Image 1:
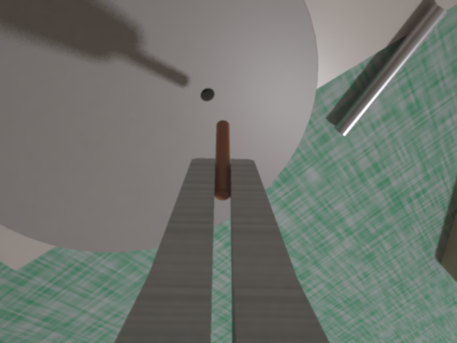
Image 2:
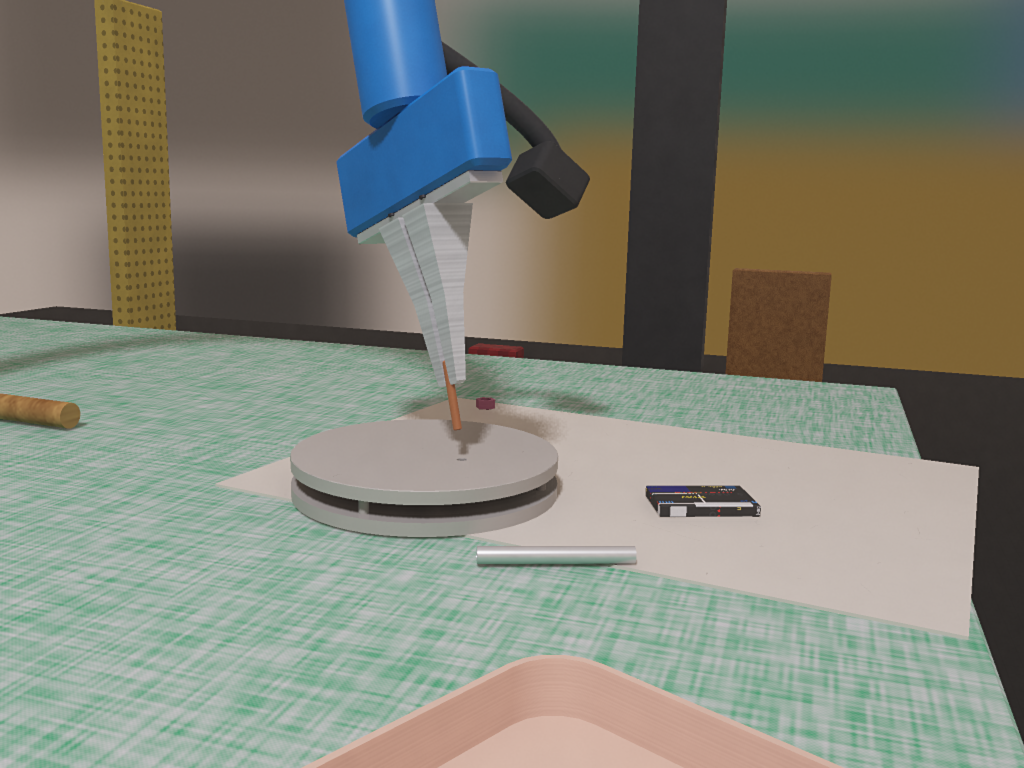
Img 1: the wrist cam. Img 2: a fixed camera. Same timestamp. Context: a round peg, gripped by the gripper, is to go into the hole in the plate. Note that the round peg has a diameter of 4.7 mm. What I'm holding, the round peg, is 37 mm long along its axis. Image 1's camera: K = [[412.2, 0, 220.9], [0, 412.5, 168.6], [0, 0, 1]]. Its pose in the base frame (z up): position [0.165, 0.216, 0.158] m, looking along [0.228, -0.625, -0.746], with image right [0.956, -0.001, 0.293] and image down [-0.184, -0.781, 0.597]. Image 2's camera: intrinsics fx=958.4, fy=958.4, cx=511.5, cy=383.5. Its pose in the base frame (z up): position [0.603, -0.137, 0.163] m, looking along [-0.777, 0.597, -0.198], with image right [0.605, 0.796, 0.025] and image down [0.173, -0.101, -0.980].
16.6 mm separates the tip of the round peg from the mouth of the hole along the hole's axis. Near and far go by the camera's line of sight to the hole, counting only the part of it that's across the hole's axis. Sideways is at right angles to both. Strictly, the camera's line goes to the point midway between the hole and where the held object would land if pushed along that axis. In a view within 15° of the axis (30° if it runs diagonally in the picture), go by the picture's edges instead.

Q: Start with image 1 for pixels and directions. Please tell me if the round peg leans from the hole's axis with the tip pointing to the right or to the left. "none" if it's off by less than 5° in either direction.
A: right

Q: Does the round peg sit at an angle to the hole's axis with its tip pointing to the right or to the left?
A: right

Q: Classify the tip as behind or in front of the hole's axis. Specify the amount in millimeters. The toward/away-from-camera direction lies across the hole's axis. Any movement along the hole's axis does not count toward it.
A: 3.6 mm behind

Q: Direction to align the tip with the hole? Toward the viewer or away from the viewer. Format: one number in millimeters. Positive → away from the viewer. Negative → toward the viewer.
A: -3.6
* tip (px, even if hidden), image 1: (222, 124)
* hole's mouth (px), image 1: (207, 94)
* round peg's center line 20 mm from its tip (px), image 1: (222, 159)
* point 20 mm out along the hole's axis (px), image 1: (223, 121)
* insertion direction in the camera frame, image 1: [-0.29, -0.60, 0.75]
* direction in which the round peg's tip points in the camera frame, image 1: [0.01, -0.63, 0.78]
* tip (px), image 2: (457, 430)
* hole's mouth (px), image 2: (461, 459)
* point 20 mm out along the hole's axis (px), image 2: (462, 422)
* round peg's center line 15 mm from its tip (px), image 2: (453, 401)
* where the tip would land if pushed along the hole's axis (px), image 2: (457, 460)
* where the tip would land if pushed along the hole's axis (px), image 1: (210, 102)

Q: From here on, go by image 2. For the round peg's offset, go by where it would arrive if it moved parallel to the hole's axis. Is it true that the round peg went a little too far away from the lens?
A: No
